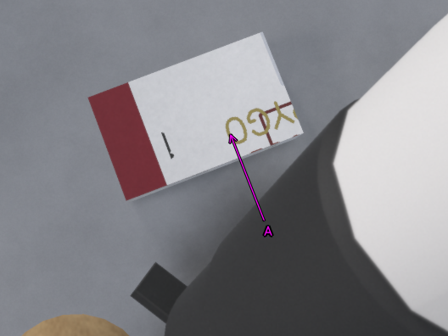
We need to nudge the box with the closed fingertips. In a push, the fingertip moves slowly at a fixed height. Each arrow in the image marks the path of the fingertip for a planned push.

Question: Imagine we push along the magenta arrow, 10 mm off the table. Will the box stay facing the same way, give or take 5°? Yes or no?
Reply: No
